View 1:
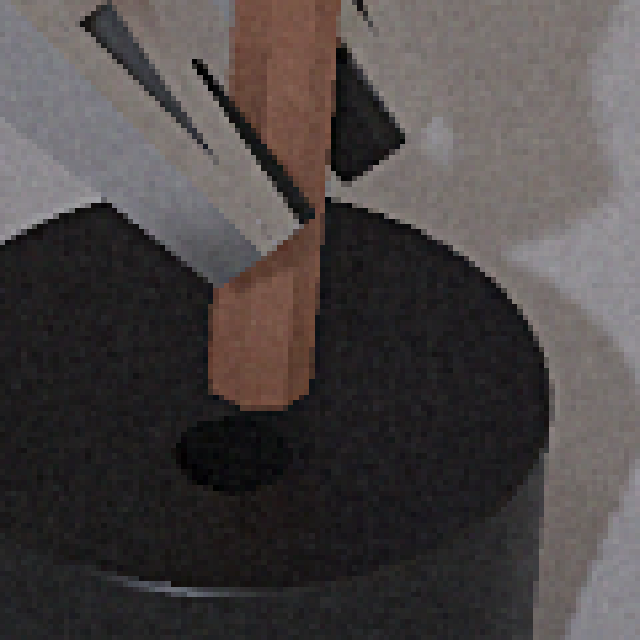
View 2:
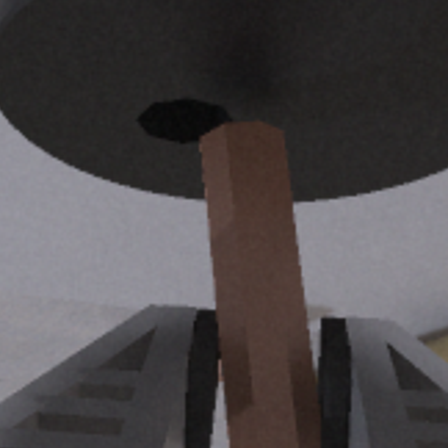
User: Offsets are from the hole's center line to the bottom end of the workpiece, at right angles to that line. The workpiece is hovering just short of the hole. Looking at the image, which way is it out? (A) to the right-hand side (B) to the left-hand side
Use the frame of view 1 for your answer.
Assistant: A
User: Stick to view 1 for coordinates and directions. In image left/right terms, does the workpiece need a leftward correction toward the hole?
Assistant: Yes
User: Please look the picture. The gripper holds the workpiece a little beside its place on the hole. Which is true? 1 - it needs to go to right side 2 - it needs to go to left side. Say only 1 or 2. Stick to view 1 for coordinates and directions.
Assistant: 2
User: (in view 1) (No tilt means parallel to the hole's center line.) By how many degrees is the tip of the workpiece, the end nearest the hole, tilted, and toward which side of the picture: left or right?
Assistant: 2° to the left
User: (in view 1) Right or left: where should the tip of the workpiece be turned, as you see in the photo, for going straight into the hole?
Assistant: right
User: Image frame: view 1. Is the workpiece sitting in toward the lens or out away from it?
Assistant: out
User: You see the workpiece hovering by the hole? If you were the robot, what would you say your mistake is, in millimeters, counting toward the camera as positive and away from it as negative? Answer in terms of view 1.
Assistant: -6 mm
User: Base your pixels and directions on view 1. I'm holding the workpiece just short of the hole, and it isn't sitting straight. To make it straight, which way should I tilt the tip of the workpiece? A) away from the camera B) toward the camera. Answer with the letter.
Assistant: A
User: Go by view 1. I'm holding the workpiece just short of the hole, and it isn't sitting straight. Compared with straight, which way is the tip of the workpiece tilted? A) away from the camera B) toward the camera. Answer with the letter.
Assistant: B
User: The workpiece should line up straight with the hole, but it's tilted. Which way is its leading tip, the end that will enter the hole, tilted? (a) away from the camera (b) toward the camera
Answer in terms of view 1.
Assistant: b
